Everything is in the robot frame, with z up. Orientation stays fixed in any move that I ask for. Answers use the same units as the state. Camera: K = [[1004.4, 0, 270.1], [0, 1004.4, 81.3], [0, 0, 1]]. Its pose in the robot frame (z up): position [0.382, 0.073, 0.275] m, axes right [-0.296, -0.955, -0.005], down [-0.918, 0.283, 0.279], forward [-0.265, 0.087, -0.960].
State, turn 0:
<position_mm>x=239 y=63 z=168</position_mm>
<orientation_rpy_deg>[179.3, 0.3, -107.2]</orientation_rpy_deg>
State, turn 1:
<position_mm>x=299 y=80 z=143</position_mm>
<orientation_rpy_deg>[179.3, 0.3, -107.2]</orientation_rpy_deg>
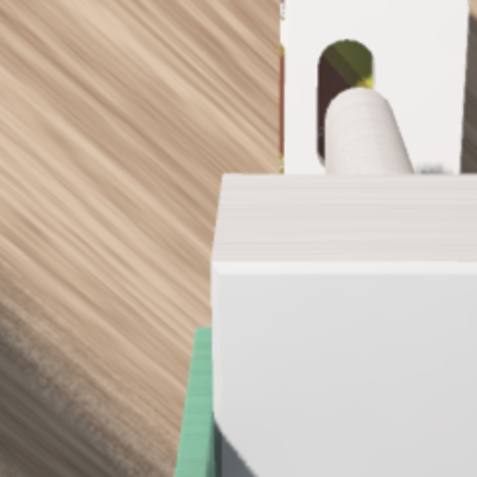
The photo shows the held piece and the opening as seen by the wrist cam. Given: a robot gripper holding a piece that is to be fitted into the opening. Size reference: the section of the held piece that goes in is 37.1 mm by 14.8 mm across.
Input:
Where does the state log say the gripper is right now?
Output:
x=299 y=80 z=143
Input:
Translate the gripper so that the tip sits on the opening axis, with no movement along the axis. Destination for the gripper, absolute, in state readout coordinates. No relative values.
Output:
x=299 y=80 z=143
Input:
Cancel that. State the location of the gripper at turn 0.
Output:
x=239 y=63 z=168
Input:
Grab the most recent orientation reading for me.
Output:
[179.3, 0.3, -107.2]
